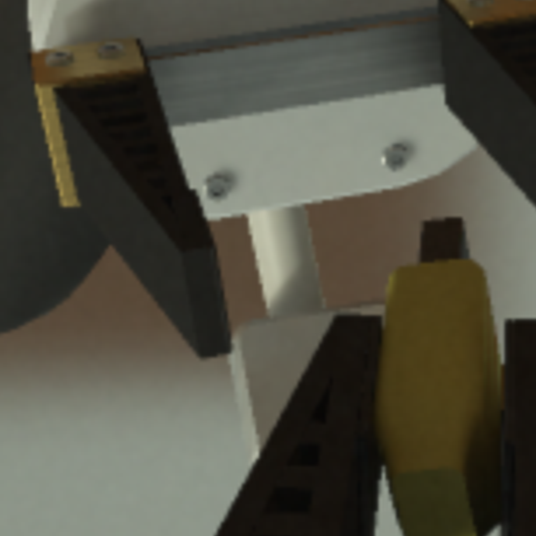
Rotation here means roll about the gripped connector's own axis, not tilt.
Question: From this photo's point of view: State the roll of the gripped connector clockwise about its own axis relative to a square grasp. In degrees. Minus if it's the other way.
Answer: -10
